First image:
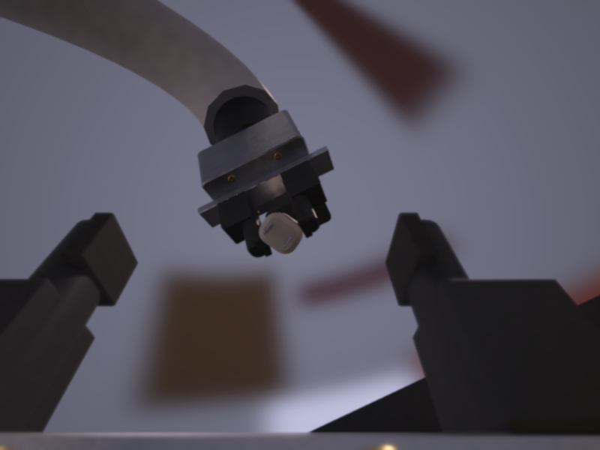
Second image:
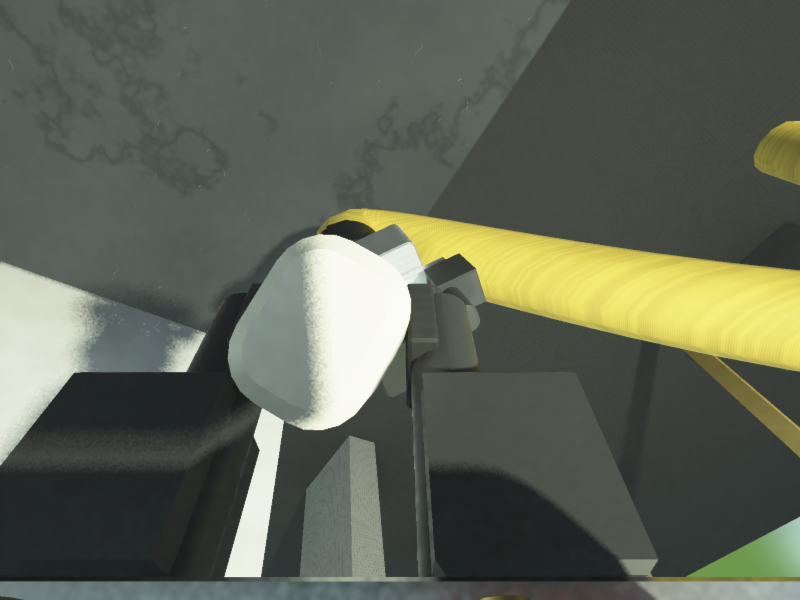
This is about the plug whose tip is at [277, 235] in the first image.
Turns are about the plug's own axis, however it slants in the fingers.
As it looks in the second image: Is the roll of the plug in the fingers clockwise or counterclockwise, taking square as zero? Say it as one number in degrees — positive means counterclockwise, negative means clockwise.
-29.7
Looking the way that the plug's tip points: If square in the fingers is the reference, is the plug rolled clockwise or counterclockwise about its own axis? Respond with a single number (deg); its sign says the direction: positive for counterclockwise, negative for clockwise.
-29.7
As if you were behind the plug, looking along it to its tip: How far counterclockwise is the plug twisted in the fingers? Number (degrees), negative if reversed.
-29.7
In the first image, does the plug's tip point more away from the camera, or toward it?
toward
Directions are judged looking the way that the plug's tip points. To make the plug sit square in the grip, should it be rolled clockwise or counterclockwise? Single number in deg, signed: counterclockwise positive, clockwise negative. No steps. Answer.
+29.7
